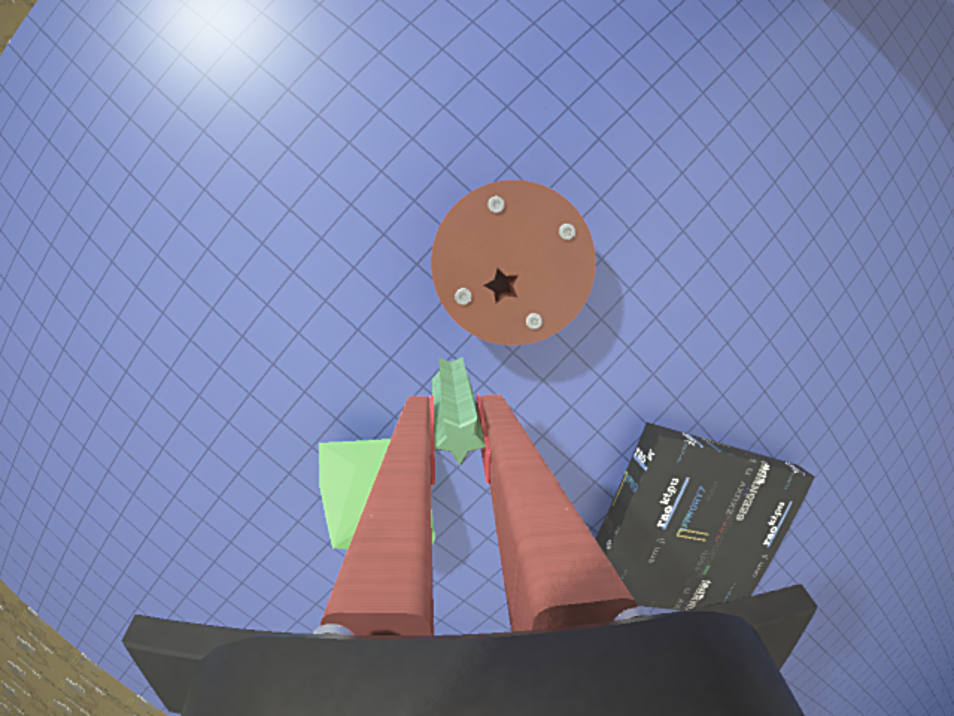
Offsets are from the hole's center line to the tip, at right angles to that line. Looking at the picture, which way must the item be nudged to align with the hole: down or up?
Up
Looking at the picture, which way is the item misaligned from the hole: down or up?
Down
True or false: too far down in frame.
True
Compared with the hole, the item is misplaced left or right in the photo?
Left
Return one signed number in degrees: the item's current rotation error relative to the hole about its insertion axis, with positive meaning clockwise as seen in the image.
-20
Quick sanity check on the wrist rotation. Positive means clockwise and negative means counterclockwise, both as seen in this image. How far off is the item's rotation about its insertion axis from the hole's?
-20°
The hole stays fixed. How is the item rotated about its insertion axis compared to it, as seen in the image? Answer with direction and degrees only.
counterclockwise 20 degrees
